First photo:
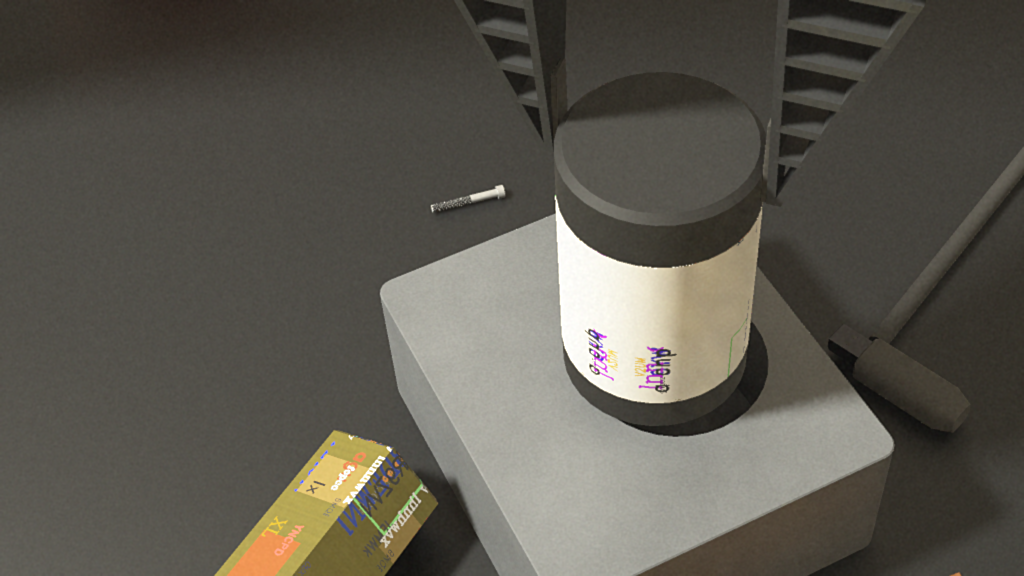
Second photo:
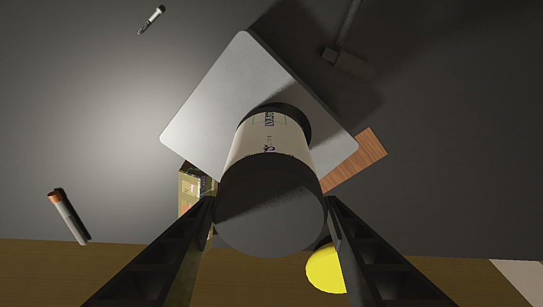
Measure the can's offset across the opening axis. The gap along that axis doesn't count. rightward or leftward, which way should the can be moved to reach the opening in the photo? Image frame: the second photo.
rightward
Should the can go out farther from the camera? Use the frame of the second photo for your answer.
No
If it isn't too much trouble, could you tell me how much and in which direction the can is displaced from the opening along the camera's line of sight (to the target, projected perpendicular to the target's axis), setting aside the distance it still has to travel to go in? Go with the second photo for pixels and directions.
1.4 mm away from the camera
